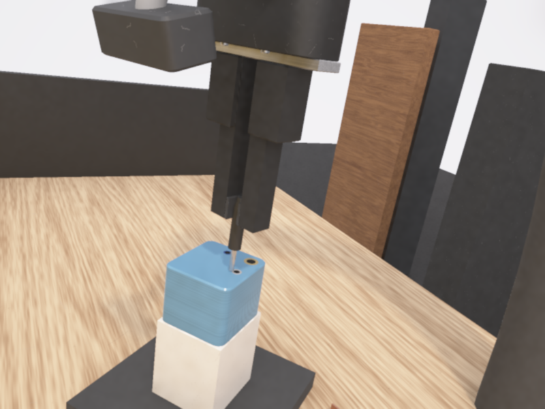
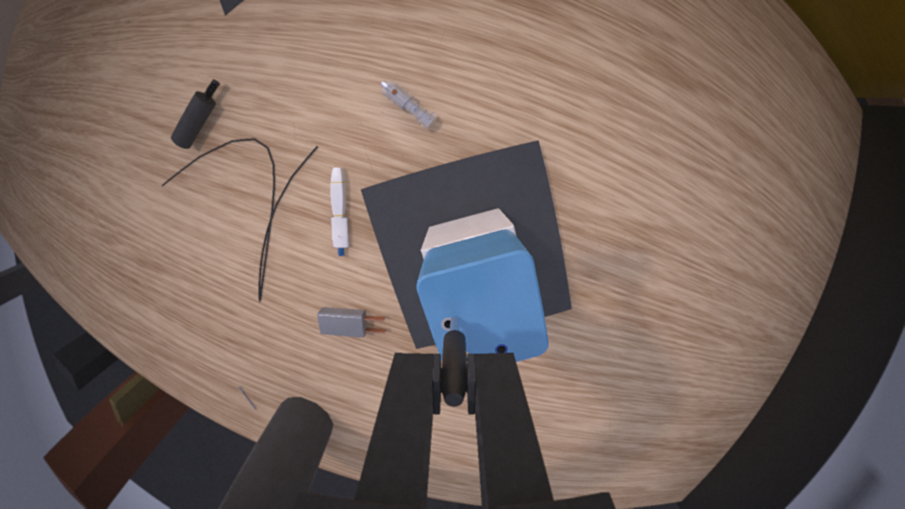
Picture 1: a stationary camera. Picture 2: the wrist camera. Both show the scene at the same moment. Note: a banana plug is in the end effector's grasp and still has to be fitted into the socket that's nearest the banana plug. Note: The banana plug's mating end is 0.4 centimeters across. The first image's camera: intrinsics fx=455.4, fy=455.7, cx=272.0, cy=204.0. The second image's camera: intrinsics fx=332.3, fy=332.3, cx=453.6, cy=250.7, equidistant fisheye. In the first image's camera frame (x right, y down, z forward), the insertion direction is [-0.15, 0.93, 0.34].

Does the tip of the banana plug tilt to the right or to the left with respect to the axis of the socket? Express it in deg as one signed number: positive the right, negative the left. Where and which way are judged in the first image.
-1

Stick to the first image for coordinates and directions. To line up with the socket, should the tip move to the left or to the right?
Right

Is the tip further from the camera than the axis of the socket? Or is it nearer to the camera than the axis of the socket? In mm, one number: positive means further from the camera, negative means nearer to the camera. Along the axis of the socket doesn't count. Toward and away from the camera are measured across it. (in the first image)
-0.1
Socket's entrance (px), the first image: (236,271)
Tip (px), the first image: (231,270)
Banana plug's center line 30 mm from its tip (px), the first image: (236,232)
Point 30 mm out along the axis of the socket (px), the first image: (242,233)
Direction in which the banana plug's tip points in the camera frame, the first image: [-0.16, 0.93, 0.34]
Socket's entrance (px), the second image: (448,324)
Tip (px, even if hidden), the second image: (454,319)
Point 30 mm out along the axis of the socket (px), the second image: (447,360)
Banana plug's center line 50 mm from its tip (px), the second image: (453,388)
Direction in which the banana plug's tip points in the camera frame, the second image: [0.01, -0.28, 0.96]
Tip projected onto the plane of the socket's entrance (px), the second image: (454,318)
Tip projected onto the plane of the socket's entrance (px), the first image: (231,271)
